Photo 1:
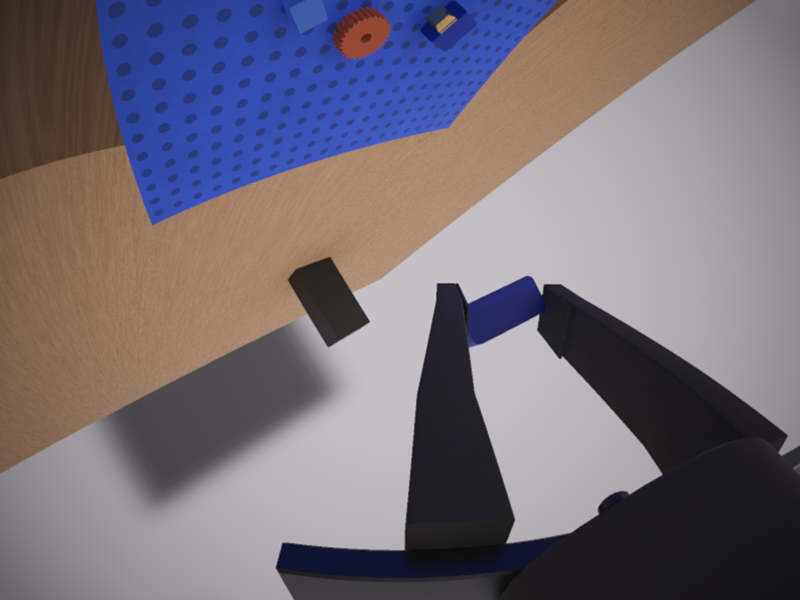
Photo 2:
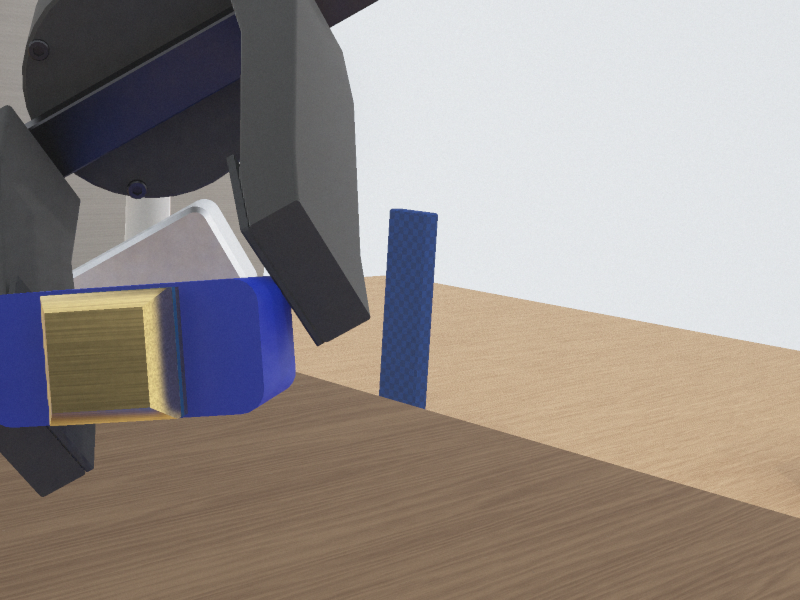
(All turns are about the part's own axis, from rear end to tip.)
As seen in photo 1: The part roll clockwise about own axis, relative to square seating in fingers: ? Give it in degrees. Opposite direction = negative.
-25
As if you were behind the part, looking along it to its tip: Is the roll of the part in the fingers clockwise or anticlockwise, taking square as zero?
anticlockwise
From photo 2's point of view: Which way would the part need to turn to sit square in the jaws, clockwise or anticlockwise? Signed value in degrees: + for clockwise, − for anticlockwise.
-25
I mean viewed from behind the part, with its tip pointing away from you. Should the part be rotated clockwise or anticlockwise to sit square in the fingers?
clockwise
